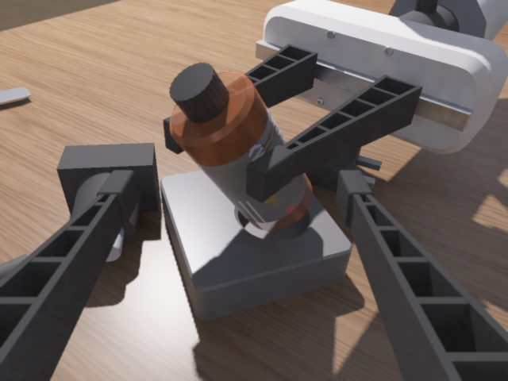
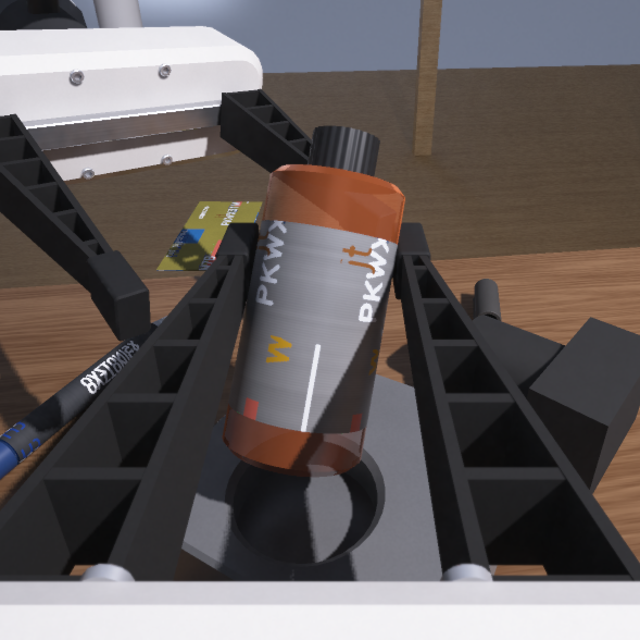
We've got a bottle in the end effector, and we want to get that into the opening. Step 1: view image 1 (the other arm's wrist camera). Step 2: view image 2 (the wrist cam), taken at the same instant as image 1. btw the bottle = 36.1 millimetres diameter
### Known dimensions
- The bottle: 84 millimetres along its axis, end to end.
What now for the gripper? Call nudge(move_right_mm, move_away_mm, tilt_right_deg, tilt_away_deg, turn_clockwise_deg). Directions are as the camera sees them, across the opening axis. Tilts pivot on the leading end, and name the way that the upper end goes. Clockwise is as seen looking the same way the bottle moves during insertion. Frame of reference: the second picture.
nudge(3.2, -2.6, -13, -29, 0)
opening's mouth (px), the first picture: (274, 211)
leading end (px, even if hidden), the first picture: (278, 200)
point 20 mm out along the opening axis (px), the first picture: (277, 181)
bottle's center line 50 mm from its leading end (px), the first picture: (234, 139)
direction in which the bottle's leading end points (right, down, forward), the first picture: [0.42, 0.51, 0.75]
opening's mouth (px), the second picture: (305, 489)
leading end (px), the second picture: (291, 452)
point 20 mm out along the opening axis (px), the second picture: (303, 433)
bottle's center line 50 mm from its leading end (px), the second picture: (324, 261)
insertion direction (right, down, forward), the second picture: [0.00, 0.89, 0.46]
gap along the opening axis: 11 mm
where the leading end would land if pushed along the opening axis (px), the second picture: (292, 482)
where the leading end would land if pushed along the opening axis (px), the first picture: (276, 217)
